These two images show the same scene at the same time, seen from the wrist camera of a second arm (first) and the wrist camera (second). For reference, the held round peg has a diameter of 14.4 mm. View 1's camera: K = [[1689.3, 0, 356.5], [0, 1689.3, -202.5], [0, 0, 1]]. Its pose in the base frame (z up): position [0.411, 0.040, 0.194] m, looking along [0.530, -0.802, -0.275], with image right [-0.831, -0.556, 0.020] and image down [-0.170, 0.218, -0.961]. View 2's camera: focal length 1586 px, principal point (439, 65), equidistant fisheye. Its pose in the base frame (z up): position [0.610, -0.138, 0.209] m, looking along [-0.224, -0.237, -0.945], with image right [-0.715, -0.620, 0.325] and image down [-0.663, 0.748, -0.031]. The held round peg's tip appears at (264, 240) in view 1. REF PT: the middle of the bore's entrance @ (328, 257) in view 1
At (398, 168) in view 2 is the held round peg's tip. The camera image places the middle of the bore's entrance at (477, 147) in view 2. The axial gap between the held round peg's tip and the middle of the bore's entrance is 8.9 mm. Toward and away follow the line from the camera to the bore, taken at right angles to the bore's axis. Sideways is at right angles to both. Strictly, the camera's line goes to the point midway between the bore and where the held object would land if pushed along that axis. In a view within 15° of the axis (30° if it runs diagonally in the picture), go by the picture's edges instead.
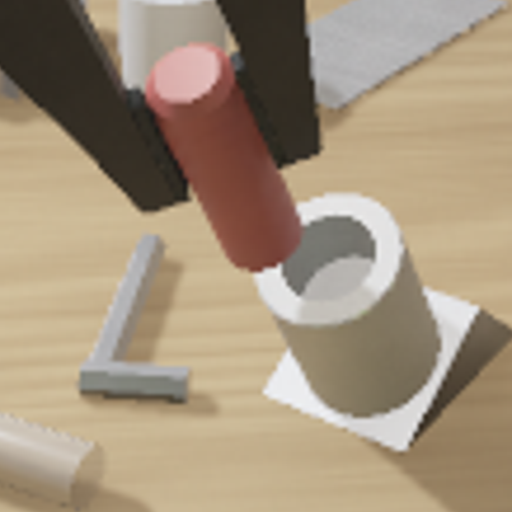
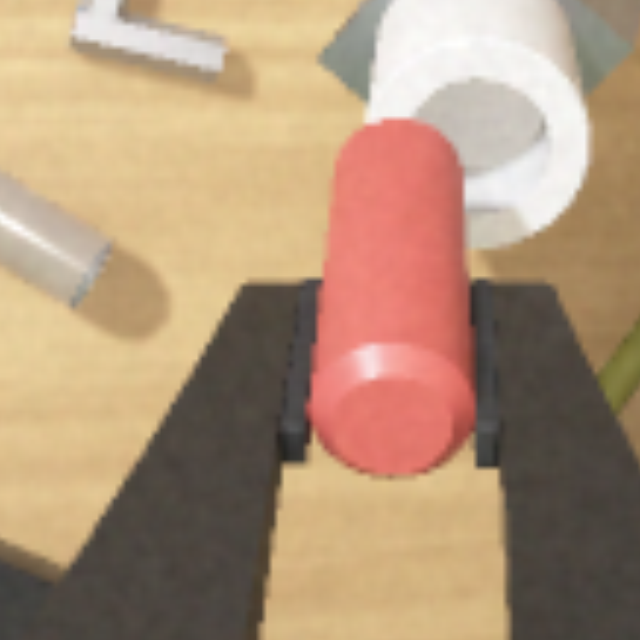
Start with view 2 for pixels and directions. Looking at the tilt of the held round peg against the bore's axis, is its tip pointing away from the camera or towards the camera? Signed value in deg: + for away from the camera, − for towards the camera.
-3
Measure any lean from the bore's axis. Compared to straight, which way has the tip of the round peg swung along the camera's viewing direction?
Toward the camera
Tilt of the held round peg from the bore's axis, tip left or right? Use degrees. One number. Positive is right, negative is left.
-1
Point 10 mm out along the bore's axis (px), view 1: (313, 225)
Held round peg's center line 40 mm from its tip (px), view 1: (201, 104)
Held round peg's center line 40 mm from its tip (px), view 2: (393, 372)
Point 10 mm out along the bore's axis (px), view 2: (478, 183)
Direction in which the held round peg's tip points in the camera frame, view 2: [-0.01, -0.39, 0.92]
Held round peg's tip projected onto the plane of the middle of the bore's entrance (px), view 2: (401, 137)
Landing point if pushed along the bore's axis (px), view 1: (279, 268)
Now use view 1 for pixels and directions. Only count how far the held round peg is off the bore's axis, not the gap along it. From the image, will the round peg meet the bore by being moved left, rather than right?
No
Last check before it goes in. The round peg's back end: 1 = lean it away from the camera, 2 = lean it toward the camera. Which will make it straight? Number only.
1
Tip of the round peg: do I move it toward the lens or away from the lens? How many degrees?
Toward the lens, 3°
